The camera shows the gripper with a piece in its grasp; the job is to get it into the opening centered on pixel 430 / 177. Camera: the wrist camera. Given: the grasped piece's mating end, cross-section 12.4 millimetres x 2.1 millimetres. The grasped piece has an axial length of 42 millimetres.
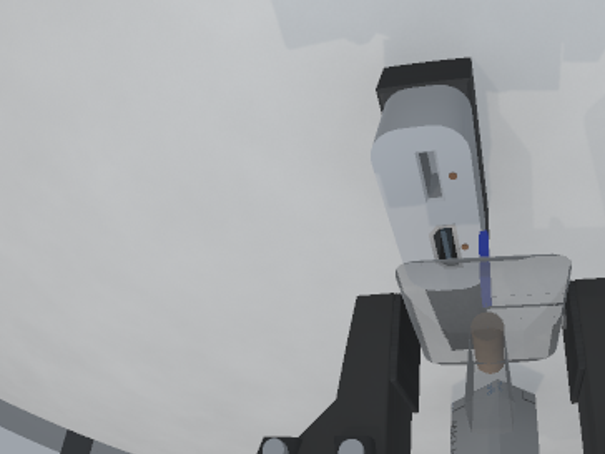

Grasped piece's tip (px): [484, 244]
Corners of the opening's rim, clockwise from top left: [418, 154], [433, 153], [442, 198], [428, 200]
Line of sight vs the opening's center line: 38°
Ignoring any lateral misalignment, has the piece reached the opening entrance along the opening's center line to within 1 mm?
No
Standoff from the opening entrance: 10.4 mm
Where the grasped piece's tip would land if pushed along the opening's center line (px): [484, 214]
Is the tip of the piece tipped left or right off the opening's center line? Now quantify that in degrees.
1° left
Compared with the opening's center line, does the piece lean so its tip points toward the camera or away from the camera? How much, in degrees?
5° toward
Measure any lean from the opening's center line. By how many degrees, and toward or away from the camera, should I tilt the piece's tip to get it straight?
5 degrees, away from the camera.
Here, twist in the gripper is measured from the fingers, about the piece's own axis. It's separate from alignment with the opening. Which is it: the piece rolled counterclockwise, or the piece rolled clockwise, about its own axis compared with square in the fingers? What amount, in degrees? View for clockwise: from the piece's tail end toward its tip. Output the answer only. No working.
2° clockwise
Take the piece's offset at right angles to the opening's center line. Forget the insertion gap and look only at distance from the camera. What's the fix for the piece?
Move it toward the camera.
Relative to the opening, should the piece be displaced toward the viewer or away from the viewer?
Toward the viewer
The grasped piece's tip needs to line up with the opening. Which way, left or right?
Left
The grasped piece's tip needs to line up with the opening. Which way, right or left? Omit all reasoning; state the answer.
Left
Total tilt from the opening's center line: 6°
